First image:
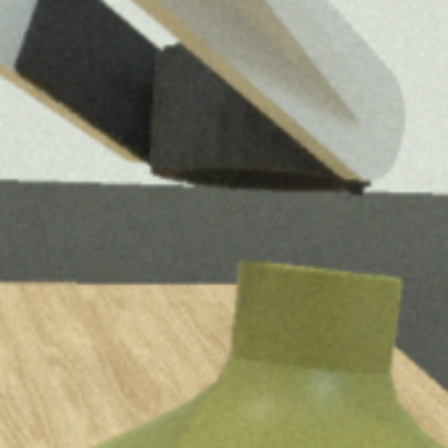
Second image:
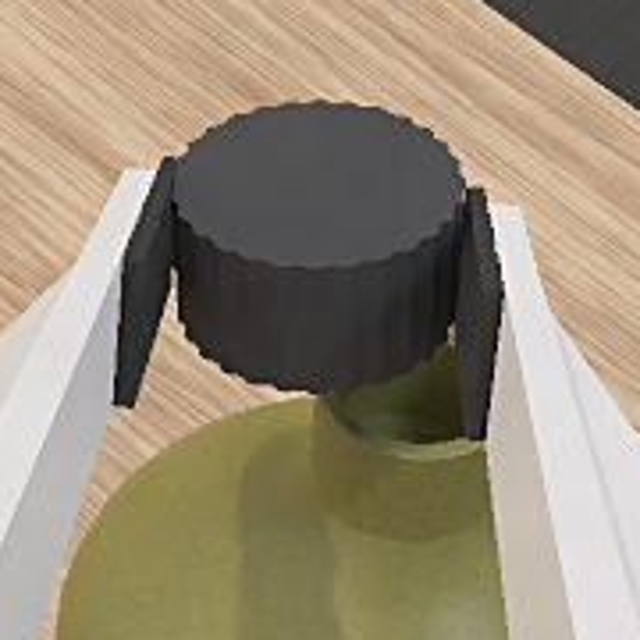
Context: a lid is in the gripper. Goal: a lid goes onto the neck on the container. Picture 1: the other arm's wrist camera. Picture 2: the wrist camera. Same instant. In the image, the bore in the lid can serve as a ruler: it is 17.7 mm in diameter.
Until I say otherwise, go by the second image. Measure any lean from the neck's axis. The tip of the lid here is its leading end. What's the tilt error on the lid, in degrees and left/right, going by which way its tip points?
4.8° right

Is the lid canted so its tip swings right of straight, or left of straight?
Right
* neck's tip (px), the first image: (321, 268)
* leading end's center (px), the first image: (261, 180)
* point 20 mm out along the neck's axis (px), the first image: (344, 65)
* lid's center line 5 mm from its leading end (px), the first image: (263, 130)
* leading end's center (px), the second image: (318, 300)
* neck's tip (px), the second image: (415, 387)
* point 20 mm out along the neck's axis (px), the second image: (443, 192)
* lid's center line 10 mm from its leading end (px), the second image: (317, 199)
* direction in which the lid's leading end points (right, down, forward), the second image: [-0.02, 0.83, 0.55]
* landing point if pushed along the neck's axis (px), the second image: (310, 378)
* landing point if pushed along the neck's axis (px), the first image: (252, 260)
